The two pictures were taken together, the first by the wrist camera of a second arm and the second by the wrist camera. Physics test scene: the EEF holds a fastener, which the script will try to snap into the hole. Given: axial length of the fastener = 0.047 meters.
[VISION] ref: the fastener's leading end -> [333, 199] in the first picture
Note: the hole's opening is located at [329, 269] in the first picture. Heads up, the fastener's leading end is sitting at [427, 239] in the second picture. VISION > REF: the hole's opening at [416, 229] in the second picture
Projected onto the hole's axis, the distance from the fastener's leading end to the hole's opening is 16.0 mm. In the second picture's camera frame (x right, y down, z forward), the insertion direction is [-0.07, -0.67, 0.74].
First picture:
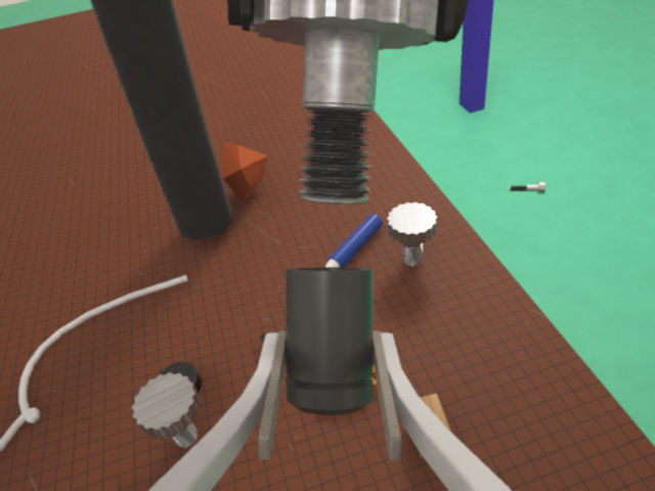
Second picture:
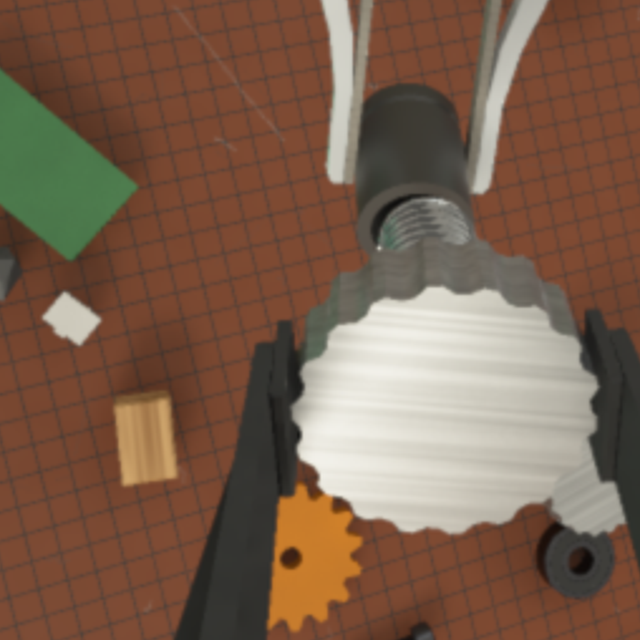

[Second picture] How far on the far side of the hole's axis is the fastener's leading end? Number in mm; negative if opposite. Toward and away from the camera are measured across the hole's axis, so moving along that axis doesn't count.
-11.6
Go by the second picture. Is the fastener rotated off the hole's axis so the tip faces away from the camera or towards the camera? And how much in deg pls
away, 13 deg
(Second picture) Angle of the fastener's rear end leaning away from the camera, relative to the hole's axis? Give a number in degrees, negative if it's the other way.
-13
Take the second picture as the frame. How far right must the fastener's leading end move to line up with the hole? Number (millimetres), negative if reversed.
-1.7
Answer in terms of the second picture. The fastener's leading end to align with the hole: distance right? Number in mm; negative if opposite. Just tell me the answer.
-1.7
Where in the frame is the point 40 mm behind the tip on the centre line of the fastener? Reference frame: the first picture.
[343, 7]
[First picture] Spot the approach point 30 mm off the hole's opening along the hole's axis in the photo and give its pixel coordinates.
[329, 146]
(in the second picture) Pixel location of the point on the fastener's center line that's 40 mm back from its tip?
[442, 386]
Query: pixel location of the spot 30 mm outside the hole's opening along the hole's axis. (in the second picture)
[428, 352]
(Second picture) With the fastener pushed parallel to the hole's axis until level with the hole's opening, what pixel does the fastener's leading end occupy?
[420, 177]
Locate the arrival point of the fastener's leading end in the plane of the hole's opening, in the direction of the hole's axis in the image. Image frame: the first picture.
[333, 271]
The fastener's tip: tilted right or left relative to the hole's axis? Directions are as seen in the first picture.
left
